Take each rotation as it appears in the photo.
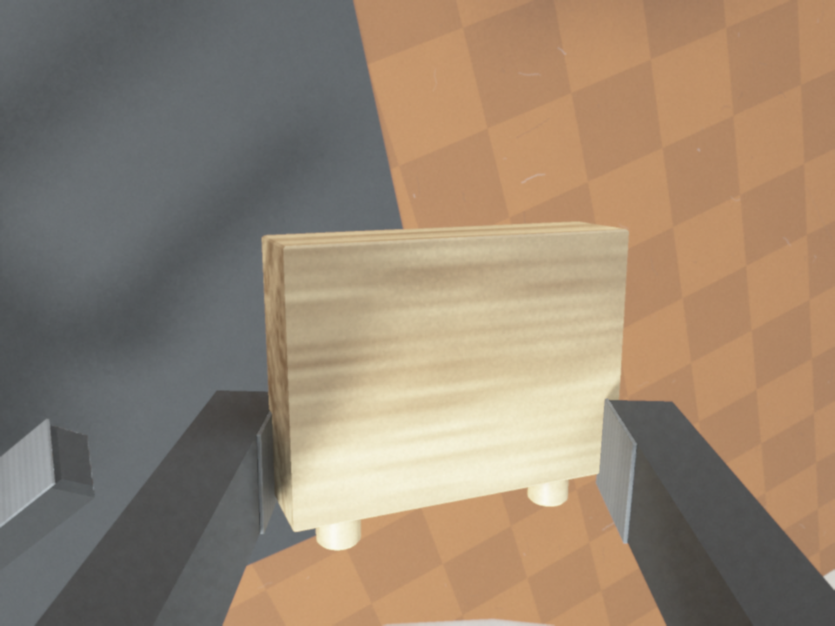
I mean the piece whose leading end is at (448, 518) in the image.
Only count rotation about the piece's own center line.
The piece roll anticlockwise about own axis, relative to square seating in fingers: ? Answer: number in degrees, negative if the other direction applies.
+23
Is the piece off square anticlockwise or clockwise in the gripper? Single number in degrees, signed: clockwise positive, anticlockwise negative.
-23
